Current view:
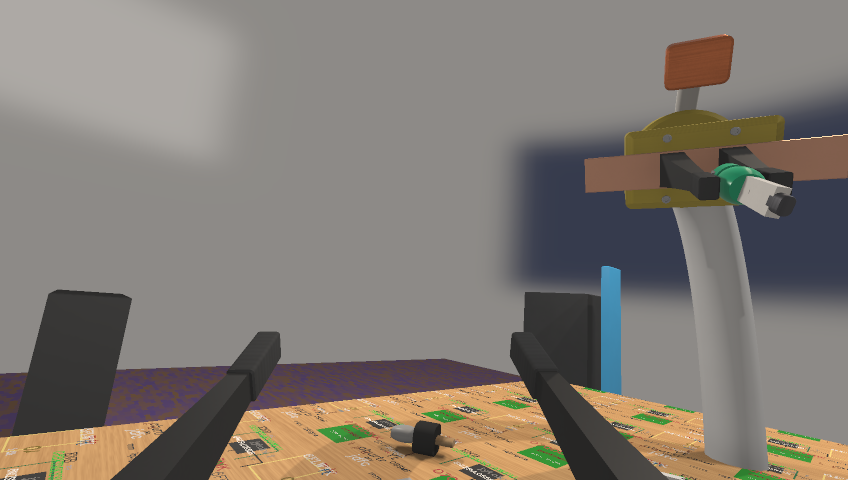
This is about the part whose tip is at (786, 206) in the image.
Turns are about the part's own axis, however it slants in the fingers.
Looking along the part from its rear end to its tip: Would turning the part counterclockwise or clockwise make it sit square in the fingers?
Clockwise

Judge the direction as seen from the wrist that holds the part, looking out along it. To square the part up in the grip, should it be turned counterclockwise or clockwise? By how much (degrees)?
15° clockwise

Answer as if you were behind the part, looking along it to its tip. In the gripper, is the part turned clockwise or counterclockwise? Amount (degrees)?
15° counterclockwise

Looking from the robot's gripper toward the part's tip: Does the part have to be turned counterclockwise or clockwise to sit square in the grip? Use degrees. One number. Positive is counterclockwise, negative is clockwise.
-15
